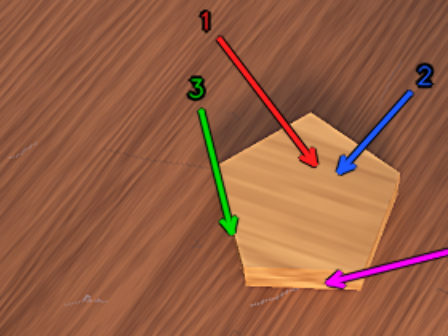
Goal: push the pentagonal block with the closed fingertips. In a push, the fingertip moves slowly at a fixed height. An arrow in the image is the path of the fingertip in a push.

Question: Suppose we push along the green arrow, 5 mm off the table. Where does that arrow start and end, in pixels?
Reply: From (201, 111) to (231, 232)

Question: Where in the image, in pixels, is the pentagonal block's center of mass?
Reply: (306, 207)

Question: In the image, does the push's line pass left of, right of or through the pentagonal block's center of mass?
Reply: Left of it

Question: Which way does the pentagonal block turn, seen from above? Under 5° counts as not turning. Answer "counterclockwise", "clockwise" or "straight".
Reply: counterclockwise
